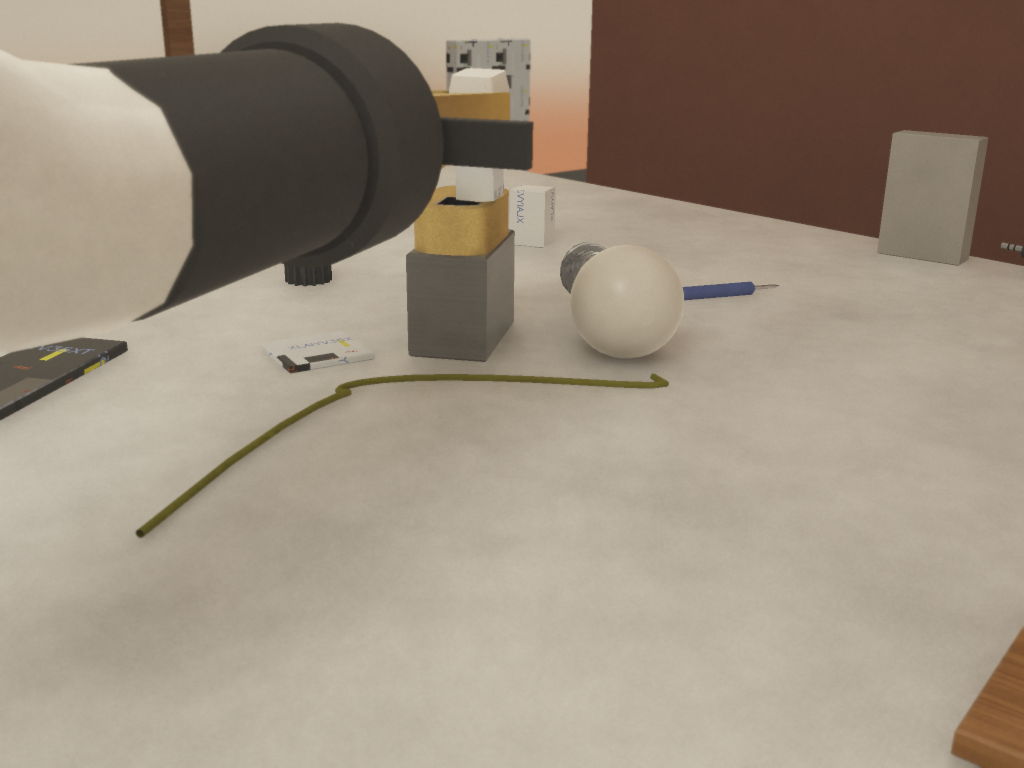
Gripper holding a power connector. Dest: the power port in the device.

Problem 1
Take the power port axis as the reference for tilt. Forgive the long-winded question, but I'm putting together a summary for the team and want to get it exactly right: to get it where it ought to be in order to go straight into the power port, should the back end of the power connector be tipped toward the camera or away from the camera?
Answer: Away
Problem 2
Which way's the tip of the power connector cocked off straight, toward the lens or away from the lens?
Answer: Away
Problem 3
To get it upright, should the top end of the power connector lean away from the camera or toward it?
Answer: away
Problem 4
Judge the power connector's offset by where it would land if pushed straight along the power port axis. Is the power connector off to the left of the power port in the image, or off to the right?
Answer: It's off to the right.
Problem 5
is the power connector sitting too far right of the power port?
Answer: yes
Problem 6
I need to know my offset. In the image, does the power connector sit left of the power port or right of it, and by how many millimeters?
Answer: Right of it, 8.0 mm
